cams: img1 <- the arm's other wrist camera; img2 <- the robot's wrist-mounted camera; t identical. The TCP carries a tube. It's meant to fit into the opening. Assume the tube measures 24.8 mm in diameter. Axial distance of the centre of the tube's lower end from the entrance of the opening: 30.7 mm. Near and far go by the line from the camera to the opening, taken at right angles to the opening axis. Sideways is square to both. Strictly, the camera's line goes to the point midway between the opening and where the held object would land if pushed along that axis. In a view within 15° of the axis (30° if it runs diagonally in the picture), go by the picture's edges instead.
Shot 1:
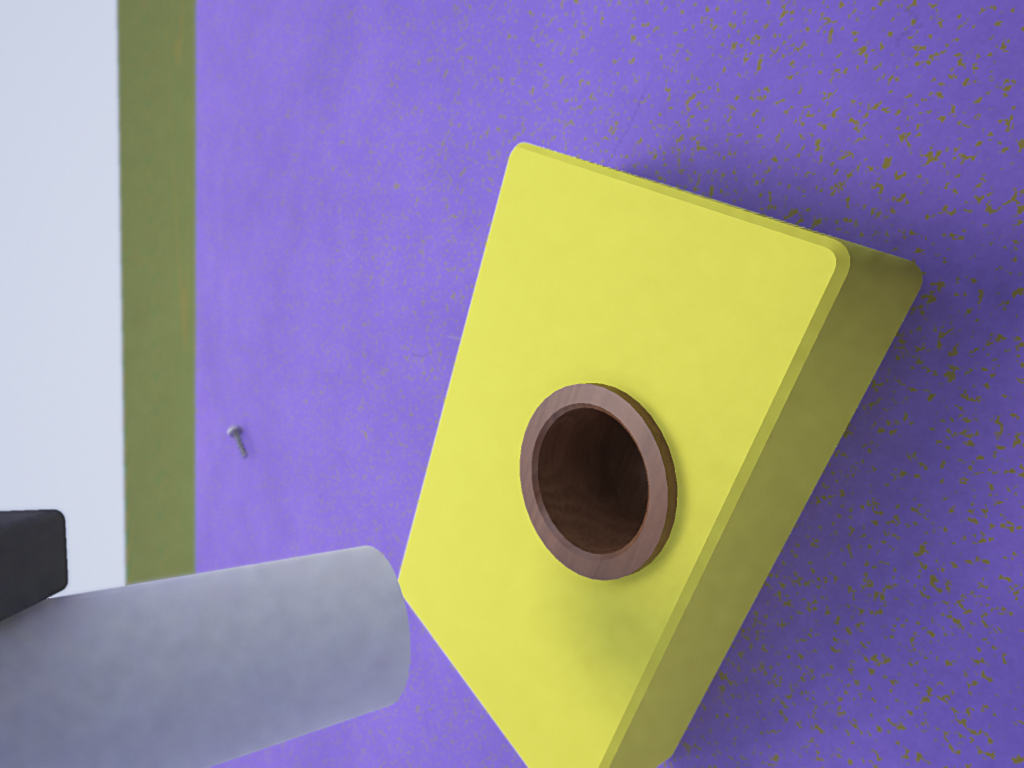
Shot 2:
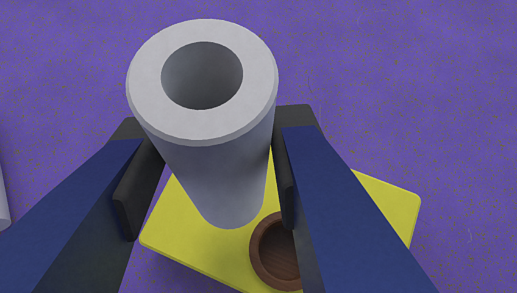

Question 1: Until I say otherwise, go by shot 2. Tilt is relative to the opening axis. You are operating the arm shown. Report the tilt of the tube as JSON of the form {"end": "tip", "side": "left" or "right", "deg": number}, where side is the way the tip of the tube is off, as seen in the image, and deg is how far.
{"end": "tip", "side": "left", "deg": 2}
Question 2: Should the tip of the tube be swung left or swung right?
It should be swung right.
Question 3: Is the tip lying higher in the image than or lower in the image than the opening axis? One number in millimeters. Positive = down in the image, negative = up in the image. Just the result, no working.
-17.6
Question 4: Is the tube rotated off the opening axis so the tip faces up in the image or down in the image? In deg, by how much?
4° down
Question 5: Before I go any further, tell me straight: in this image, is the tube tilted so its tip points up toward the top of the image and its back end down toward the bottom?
No
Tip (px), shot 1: [373, 623]
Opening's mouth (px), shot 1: [584, 481]
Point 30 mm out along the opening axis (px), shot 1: [439, 511]
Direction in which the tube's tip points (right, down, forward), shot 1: [0.79, 0.00, 0.61]
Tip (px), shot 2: [229, 194]
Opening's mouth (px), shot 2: [287, 249]
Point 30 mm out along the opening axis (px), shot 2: [292, 245]
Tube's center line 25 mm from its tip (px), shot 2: [224, 172]
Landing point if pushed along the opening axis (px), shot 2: [236, 208]
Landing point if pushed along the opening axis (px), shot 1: [514, 577]
